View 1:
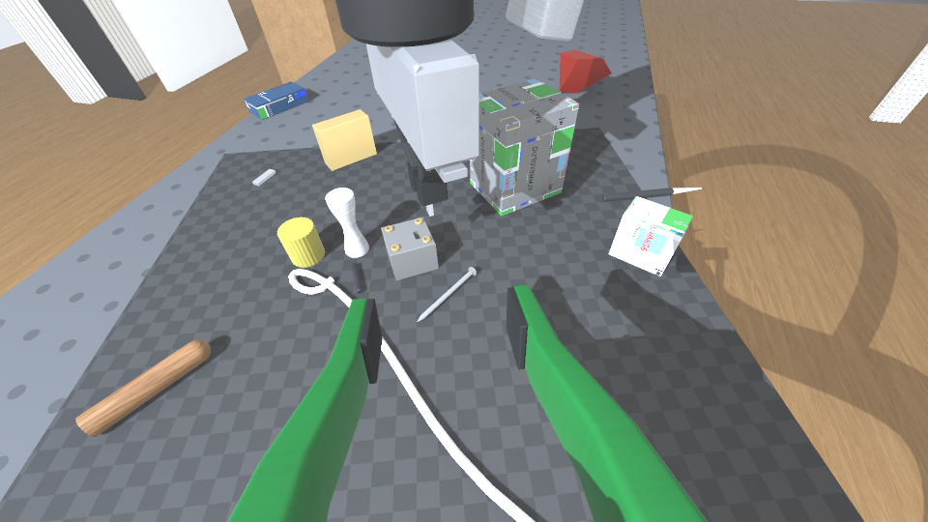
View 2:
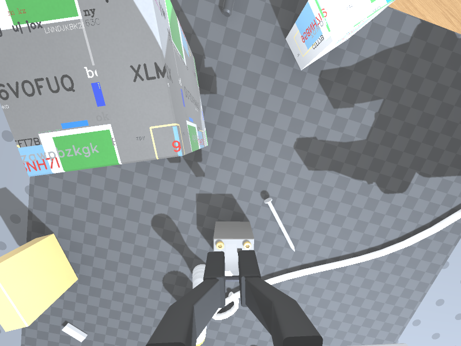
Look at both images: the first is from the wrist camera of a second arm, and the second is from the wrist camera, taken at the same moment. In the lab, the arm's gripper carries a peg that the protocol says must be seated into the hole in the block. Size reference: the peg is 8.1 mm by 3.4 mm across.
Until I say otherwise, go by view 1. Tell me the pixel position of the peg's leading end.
[430, 212]

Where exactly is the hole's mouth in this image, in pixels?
[416, 235]

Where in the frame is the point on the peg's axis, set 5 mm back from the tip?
[429, 207]

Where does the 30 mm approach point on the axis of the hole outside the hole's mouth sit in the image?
[411, 203]

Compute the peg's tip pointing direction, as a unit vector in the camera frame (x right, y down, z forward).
[0.03, 0.68, 0.74]

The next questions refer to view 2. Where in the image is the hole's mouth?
[236, 250]

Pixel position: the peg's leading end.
[231, 246]

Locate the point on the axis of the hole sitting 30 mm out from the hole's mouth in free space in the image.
[239, 281]

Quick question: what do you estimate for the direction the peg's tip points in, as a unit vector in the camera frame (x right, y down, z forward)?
[-0.02, -0.20, 0.98]

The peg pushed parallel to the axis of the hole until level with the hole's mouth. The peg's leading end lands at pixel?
[230, 235]

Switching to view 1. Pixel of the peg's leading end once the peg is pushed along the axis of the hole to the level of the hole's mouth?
[431, 226]

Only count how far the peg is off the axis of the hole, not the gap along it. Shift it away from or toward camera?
Toward

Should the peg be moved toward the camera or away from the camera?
toward the camera

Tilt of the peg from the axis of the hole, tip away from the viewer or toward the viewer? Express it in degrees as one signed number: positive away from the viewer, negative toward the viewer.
0
